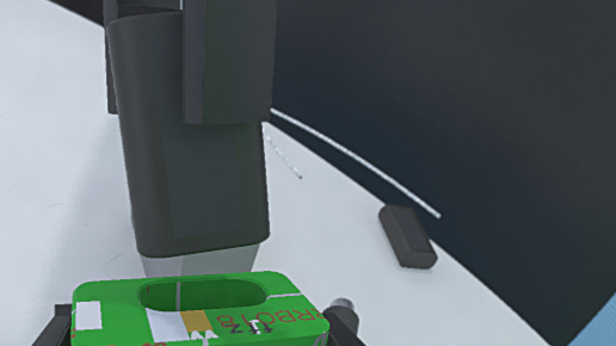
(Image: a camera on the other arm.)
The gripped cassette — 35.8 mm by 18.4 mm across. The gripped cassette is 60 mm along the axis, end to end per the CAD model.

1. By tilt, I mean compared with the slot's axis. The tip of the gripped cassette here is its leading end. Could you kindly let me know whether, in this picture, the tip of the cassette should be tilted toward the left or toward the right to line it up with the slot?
The tip should be tilted toward the left.
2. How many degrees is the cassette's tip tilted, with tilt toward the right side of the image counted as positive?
7°
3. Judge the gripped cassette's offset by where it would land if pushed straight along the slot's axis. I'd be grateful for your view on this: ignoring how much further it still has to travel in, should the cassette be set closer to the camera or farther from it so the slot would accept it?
farther
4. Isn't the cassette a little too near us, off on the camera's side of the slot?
Yes
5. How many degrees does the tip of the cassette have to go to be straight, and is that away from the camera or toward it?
2°, away from the camera
